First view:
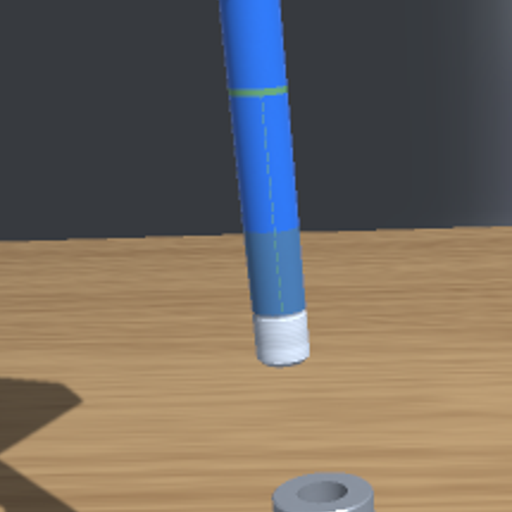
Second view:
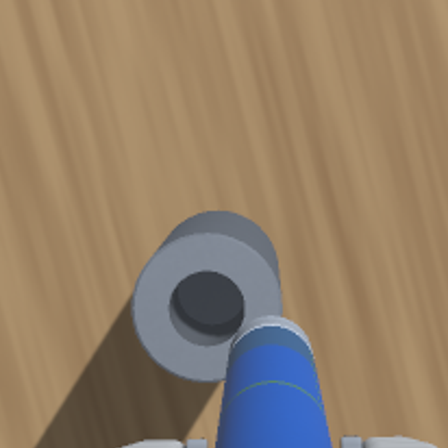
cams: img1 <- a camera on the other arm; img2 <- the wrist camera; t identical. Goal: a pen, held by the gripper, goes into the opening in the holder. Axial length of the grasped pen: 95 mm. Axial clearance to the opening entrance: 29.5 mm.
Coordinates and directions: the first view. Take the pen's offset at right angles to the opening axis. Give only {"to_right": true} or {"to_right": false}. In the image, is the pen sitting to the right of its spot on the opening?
{"to_right": false}
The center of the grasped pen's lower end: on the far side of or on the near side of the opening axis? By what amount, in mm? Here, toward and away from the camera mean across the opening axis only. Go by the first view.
Near side, 6.8 mm
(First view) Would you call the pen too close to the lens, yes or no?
Yes
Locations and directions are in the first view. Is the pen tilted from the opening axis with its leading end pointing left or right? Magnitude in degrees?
0°
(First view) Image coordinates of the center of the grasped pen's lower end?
(283, 360)
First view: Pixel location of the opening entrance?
(322, 492)
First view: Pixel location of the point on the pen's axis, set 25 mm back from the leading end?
(270, 218)
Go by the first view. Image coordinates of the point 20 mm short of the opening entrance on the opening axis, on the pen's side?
(314, 395)
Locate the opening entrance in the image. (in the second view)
(207, 308)
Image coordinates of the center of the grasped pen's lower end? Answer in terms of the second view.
(270, 355)
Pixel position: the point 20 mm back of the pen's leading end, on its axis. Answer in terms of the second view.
(271, 385)
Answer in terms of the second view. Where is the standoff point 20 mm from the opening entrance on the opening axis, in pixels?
(200, 329)
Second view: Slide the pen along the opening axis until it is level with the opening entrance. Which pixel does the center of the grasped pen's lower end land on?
(269, 322)
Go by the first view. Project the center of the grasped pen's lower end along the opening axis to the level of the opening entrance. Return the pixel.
(298, 509)
